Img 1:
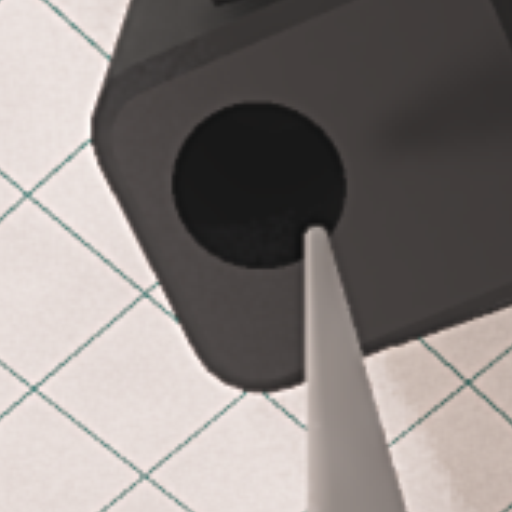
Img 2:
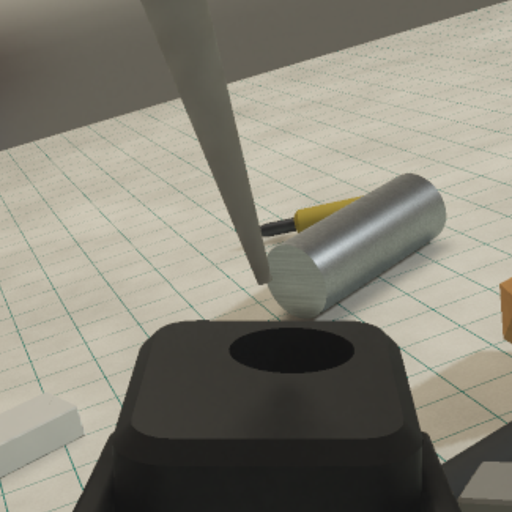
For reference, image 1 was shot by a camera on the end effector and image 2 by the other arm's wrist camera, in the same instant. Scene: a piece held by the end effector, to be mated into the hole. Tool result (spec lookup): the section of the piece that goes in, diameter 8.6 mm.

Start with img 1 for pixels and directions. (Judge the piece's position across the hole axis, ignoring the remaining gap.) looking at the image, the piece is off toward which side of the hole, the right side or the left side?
the right side
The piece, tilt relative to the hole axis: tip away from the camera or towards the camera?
Towards
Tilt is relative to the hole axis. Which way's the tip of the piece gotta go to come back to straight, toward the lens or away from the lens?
Away
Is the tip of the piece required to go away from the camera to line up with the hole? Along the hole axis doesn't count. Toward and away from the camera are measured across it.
No
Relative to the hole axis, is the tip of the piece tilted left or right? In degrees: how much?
Left, 6°
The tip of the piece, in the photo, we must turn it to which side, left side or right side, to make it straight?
right
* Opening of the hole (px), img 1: (259, 186)
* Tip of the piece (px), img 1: (316, 235)
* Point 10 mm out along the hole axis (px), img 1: (255, 222)
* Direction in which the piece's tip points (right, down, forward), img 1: [-0.14, -0.67, 0.73]
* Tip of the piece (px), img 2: (265, 282)
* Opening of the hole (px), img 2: (291, 349)
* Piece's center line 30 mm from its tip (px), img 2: (184, 29)
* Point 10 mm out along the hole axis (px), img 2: (292, 269)
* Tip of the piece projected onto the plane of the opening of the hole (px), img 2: (265, 362)
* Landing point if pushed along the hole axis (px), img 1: (317, 200)
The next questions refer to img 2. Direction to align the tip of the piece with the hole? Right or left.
Right
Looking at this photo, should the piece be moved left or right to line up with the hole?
It should be moved right.
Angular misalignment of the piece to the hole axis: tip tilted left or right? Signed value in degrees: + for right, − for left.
17
